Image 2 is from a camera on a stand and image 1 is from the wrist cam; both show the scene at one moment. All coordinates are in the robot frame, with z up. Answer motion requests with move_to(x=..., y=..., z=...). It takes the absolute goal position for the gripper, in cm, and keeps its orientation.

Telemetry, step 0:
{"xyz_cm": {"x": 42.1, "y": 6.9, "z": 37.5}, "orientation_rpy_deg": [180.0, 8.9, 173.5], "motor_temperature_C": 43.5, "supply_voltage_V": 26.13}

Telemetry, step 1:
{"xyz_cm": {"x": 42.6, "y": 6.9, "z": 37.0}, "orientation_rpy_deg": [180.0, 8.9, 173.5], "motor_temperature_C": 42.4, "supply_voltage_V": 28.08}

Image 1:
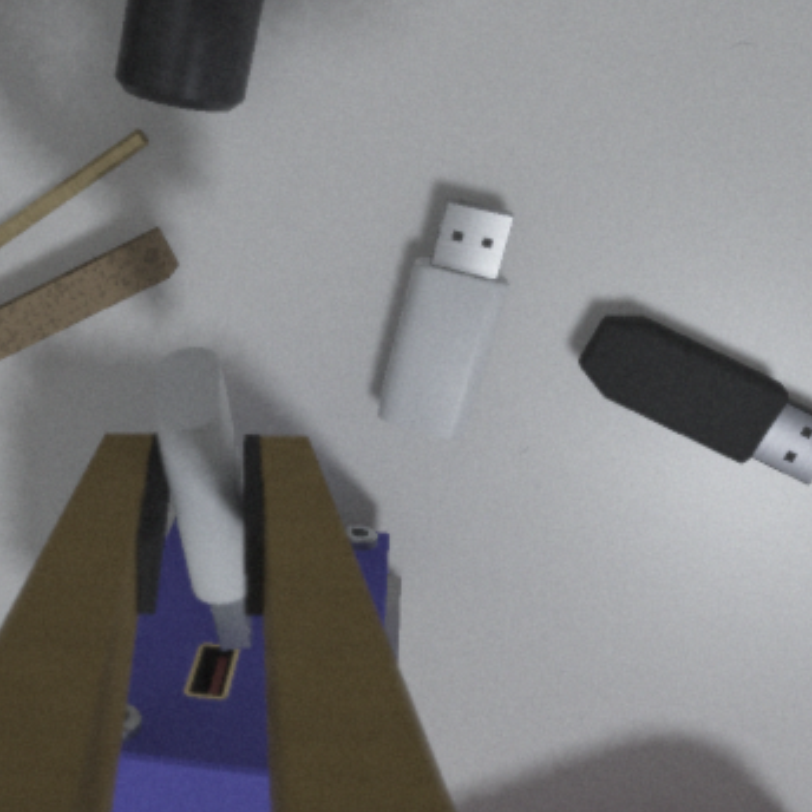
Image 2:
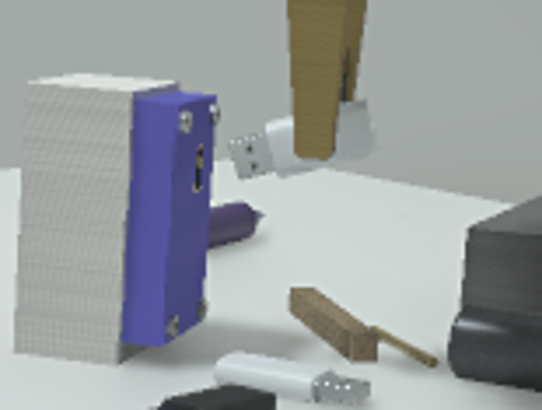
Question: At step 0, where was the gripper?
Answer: {"x": 42.1, "y": 6.9, "z": 37.5}

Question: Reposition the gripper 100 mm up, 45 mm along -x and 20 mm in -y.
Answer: move_to(x=38.1, y=4.9, z=47.0)
